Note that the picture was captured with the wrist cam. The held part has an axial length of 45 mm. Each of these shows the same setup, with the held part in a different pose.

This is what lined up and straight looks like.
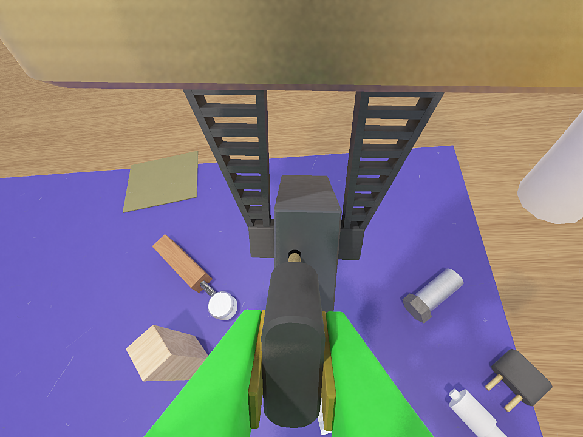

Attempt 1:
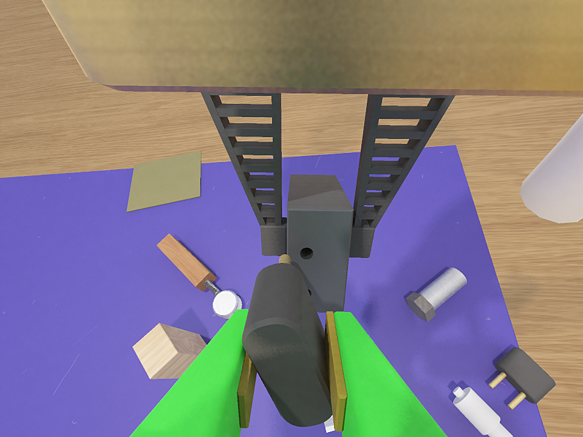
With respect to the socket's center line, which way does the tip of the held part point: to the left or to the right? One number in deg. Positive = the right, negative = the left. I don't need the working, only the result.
0
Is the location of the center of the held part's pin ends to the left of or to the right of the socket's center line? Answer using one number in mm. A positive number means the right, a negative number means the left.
-5
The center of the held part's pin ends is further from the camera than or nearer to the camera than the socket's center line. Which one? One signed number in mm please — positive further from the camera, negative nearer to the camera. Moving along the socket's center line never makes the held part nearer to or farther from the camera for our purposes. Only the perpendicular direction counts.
0
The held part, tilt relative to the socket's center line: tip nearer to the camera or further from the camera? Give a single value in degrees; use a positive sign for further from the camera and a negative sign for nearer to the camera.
0
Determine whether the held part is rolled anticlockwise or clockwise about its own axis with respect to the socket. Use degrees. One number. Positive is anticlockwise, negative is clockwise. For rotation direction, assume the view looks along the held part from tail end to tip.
21
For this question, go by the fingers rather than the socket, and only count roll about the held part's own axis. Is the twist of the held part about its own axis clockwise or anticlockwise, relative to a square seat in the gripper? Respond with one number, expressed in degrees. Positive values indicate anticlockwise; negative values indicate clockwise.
21
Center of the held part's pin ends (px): (293, 278)

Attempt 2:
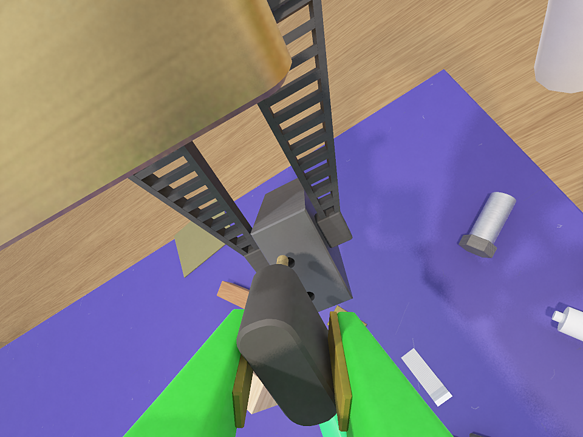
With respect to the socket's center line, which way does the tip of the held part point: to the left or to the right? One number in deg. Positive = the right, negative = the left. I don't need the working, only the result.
0
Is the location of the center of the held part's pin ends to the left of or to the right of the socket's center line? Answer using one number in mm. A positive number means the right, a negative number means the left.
-2
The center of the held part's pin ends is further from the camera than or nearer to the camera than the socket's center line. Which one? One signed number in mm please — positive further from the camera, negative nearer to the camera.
-6
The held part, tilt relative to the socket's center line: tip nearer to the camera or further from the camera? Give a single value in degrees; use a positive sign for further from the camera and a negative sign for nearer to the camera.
0
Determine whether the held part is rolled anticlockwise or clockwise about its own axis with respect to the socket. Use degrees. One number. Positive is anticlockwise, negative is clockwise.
-1
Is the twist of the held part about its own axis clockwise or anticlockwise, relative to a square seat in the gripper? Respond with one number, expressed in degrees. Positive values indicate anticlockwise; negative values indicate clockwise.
27
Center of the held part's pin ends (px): (293, 278)

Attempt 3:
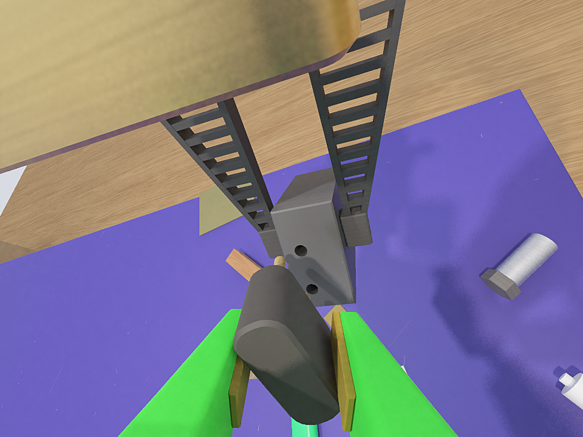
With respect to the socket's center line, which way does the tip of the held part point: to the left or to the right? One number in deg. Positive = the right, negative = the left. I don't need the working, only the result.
-9
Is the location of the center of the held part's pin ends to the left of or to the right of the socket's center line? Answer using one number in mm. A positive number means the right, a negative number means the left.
-4
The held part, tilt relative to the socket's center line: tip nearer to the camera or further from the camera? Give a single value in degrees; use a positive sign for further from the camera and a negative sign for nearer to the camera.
4
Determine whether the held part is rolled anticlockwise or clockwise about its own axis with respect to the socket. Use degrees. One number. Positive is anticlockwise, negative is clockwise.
15
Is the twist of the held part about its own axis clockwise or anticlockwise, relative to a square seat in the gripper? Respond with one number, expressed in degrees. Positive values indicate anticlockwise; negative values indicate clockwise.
31
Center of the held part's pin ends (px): (292, 278)

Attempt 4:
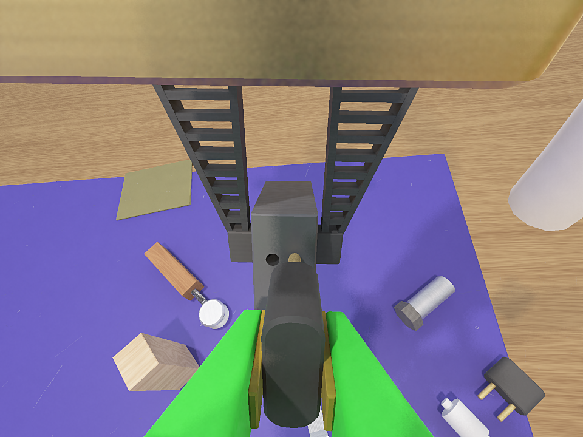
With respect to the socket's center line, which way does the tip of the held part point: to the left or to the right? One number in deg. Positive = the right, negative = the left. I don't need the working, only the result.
0
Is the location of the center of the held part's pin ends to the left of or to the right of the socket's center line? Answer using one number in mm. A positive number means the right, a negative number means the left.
8
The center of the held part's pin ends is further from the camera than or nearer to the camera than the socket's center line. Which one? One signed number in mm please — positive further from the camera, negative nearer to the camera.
-2
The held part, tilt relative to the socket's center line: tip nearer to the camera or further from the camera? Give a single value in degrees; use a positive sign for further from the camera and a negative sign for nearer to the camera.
-2
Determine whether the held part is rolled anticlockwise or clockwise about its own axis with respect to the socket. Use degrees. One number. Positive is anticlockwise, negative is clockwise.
0
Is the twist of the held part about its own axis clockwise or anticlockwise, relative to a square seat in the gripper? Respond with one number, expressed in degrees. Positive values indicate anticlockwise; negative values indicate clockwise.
0
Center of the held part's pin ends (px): (294, 278)
